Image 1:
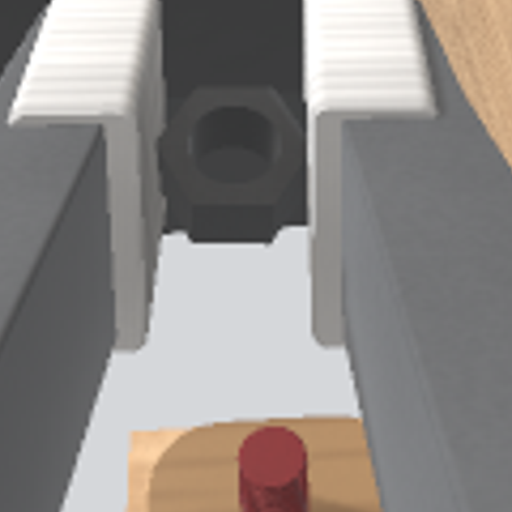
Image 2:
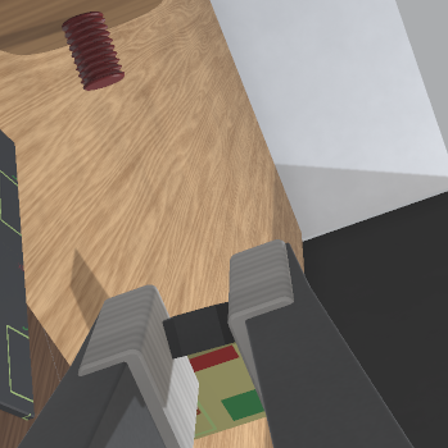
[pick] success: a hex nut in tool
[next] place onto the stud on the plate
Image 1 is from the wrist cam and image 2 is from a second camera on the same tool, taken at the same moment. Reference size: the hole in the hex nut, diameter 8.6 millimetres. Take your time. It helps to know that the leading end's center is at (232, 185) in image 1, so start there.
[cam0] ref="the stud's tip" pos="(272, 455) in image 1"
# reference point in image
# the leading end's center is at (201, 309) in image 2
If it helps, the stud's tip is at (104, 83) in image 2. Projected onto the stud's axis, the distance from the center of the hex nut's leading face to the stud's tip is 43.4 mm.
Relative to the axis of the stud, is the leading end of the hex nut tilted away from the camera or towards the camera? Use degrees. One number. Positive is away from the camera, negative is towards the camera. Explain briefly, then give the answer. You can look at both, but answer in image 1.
Leading end at (232, 185)
10 mm back along its center line: (234, 123)
If it were straight, that would be at (228, 109)
The difference has a component of 13.1 px towards the camera
At about 7.91 px/mm, that's 13.1 / 7.91 = 1.7 mm
Its back end leans asin(1.7 / 10) = 10° that way, so its leading end points away from the camera
So: 10

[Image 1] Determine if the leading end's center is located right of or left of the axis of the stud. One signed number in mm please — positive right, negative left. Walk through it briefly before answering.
Leading end at (232, 185), stud at (272, 455)
Gap along the axis ≈ 43.4 mm
Pushed straight on, it lands at (247, 456)
Its miss has a component of 25.6 px left
Scale that way ≈ 8.96 px/mm
Offset = 25.6 / 8.96 = 2.9 mm
So: -2.9
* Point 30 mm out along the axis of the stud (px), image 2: (160, 242)
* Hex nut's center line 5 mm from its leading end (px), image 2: (208, 338)
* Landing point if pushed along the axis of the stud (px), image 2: (119, 77)

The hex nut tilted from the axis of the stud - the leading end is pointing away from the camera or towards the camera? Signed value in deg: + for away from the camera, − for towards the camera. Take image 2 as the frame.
8
